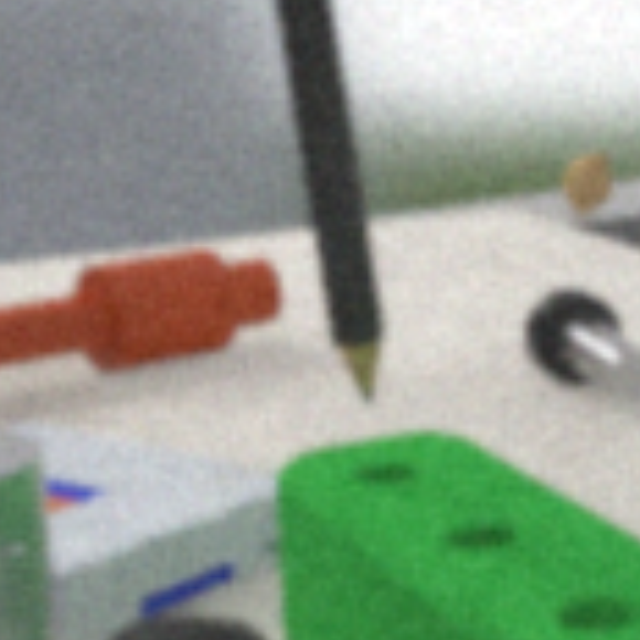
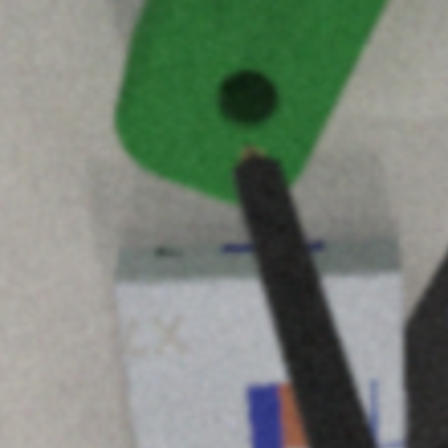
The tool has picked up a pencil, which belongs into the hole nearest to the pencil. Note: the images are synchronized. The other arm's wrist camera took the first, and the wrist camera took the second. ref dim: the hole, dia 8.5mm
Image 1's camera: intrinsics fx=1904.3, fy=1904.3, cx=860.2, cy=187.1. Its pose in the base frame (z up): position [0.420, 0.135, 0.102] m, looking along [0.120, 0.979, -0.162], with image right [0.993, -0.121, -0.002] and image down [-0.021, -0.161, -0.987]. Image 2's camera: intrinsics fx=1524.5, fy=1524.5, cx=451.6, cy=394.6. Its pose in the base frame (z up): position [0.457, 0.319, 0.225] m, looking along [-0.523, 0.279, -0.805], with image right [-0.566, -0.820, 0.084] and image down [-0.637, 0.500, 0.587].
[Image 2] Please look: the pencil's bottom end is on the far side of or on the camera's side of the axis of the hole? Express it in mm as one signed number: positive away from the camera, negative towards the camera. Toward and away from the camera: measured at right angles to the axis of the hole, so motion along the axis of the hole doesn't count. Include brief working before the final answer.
Image 2: leading end at [247, 145], hole at [247, 99]
Image 1: leading end at [369, 404], hole at [388, 471]
Let g be the gap along the axis, d the offset away from image 2's camera, and s the offset to the right in image 2
s ≈ 0.4 mm
In image 2 it looks 6.2 mm out along the axis: 0.42 g + 0.91 d = 6.2
In image 1 it looks 8.9 mm out along the axis: 0.95 g + 0.23 d - 0.19 s = 8.9
Solving: g = 8.8 mm, d = 2.8 mm
So: 2.8

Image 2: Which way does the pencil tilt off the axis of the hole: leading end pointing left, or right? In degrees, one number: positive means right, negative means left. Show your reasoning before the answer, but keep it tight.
Leading end at [247, 145]
50 mm back along its center line: [308, 341]
If it were straight, that would be at [236, 350]
The difference has a component of 71.4 px right
At about 9.04 px/mm, that's 71.4 / 9.04 = 7.9 mm
Its tail end leans asin(7.9 / 50) = 9° that way, so its leading end points left
So: -9

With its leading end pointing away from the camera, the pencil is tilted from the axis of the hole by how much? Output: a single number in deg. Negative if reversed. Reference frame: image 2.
1
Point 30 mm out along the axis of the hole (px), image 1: [379, 248]
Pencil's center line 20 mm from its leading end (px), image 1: [346, 262]
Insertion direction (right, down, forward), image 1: [0.00, 0.99, 0.16]
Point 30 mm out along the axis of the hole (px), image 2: [241, 203]
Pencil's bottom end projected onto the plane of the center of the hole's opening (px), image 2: [249, 117]
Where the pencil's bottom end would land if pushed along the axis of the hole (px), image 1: [372, 468]
